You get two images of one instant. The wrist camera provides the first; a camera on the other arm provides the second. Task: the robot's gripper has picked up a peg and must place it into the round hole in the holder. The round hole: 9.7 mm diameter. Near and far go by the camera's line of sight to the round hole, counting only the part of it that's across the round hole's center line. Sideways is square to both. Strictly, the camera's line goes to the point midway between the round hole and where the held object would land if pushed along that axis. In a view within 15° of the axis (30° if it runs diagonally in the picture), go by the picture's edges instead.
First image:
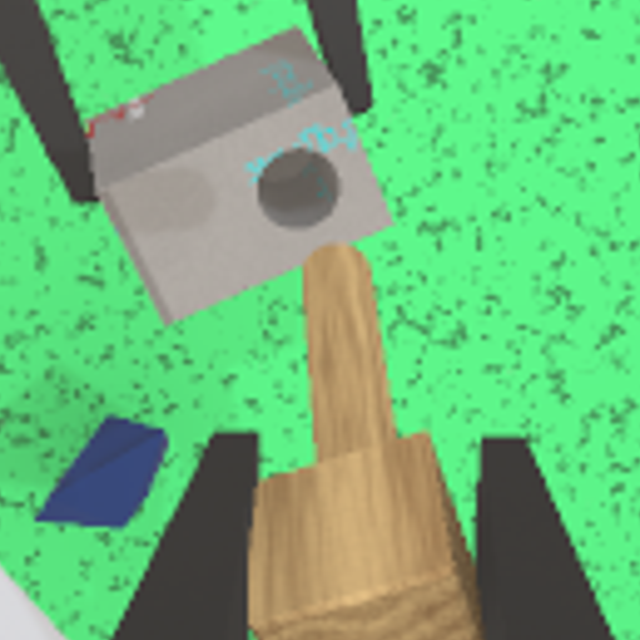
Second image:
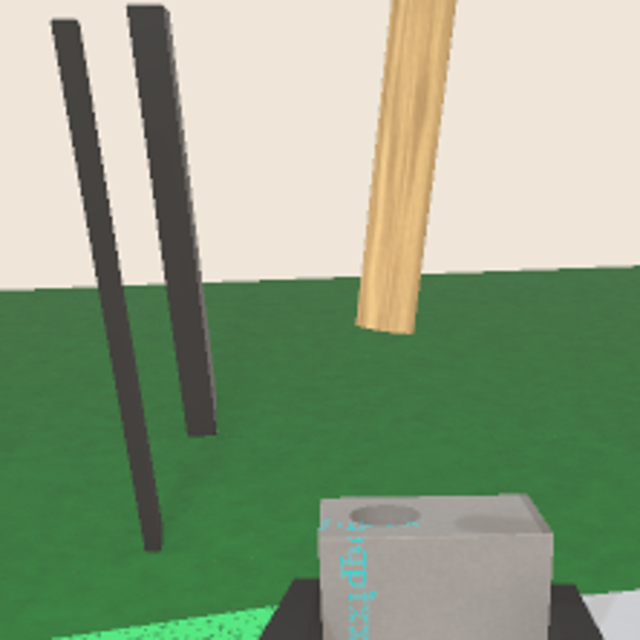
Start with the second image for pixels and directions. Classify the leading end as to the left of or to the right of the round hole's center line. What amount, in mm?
0.3 mm right
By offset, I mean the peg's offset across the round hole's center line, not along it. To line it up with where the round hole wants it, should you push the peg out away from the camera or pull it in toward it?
Pull in
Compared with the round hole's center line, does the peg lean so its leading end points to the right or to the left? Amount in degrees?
8.0° left
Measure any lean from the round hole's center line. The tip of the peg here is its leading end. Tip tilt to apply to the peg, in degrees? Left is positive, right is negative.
-8.0°
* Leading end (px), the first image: (336, 275)
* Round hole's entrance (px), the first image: (298, 189)
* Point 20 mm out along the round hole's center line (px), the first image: (327, 249)
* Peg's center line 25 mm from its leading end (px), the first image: (349, 392)
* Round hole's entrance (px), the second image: (385, 515)
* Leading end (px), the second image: (384, 328)
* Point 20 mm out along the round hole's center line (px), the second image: (383, 361)
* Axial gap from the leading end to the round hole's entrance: 23.8 mm
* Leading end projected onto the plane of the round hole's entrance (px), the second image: (387, 511)
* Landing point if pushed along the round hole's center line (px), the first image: (300, 202)
